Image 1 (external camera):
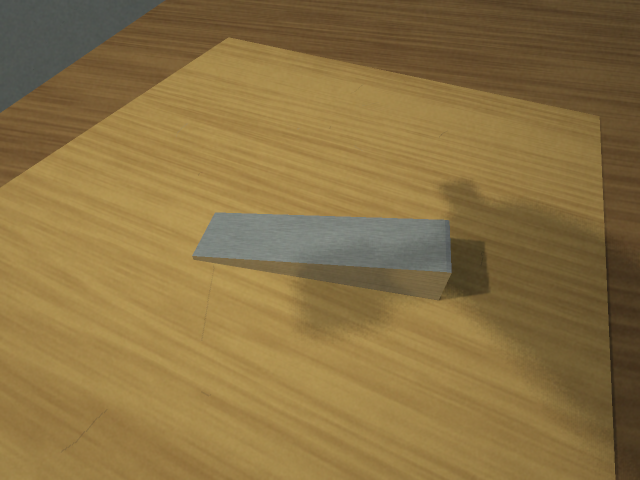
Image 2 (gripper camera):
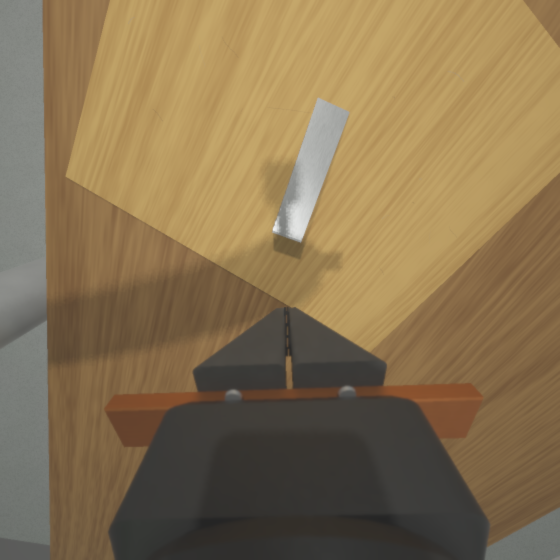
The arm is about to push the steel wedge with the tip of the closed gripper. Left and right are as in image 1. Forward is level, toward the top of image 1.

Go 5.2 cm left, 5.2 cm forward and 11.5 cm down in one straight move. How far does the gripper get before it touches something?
All the way
